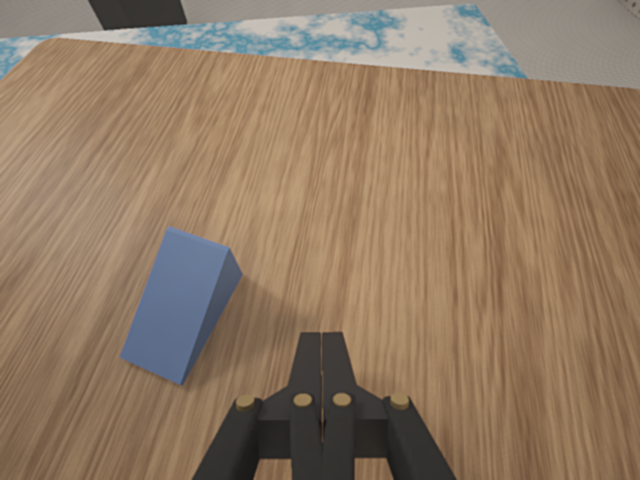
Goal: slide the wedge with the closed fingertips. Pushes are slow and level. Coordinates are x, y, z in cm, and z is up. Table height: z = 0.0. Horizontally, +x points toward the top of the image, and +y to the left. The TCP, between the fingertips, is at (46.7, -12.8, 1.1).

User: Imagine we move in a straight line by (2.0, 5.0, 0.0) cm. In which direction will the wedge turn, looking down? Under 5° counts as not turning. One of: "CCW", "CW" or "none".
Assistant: none

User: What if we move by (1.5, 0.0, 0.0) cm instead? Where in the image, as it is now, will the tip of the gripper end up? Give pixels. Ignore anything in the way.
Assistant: (321, 308)

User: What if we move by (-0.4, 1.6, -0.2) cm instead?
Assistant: (280, 358)
